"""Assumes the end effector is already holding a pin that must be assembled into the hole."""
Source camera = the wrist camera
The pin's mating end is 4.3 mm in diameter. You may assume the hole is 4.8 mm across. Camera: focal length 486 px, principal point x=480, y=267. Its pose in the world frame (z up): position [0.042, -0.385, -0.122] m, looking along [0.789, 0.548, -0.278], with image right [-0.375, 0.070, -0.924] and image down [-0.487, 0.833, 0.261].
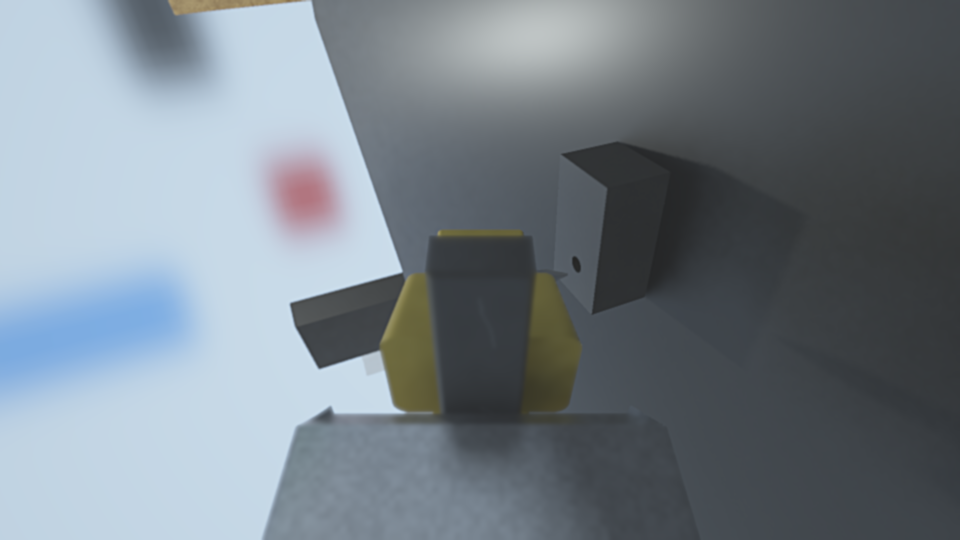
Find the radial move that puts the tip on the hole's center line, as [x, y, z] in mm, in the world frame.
[3.4, 0.3, 0.0]
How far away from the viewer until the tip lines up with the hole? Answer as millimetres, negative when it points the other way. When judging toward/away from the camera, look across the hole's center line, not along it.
3
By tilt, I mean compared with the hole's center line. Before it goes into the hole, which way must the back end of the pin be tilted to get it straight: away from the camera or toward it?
The back end must be tilted 9° away from the camera.
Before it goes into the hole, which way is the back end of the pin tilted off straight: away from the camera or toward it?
The back end is tilted 9° toward the camera.
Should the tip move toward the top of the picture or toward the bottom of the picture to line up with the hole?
up
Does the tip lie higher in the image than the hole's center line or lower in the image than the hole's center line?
lower
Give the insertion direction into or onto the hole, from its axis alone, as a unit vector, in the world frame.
[0.00, 0.00, -1.00]
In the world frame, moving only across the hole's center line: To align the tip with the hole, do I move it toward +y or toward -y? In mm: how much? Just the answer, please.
0 mm
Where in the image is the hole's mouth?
x=576, y=264
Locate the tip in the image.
x=567, y=274
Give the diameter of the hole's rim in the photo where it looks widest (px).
18
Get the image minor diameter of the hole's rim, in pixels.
8
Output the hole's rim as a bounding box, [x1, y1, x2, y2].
[571, 255, 581, 272]
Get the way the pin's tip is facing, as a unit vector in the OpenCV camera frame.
[0.90, -0.11, 0.42]
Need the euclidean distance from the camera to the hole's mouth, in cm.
13.5 cm
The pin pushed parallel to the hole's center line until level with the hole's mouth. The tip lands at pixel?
x=583, y=269
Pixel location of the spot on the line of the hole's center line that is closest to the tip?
x=560, y=269
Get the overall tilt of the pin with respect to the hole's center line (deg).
12
